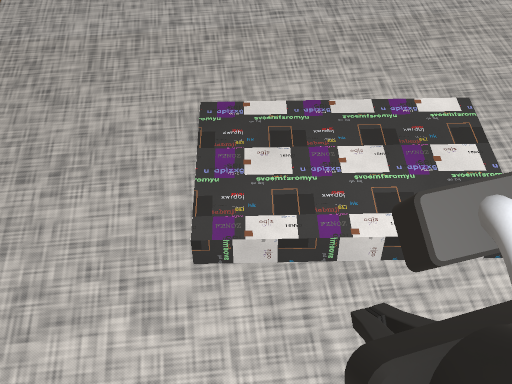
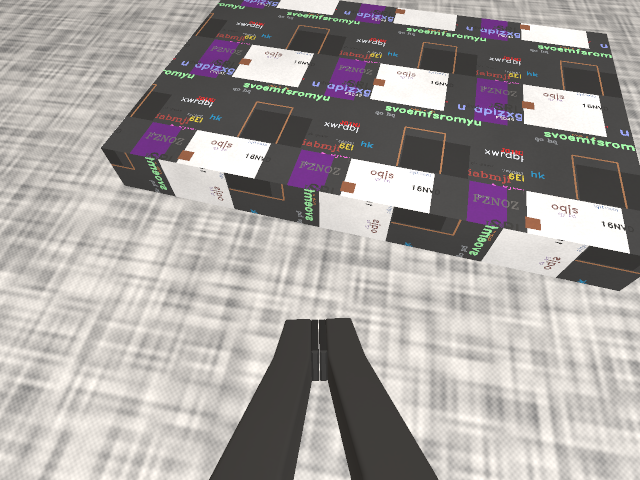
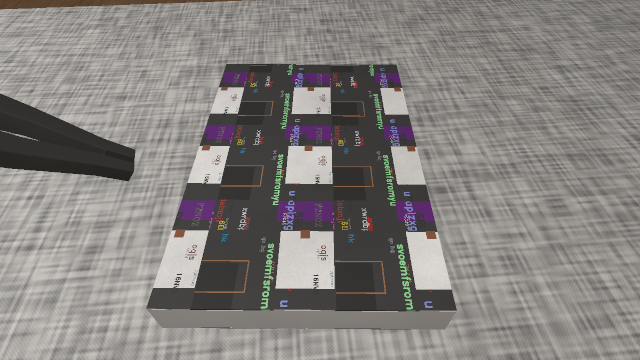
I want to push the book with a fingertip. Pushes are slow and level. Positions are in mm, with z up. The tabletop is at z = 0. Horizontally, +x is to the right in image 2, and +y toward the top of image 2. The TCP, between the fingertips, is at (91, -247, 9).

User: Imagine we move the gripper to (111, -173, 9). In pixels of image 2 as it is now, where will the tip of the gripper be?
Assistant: (366, 164)

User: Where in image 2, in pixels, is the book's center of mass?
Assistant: (381, 104)

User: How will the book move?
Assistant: It slides along with almost no turn.
